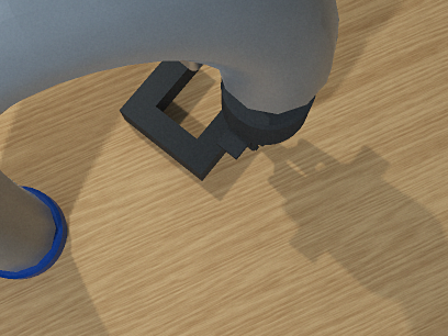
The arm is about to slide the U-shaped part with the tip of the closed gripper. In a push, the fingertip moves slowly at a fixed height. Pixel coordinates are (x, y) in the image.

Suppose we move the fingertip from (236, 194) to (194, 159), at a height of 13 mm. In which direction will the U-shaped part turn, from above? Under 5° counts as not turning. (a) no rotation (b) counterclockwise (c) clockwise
c
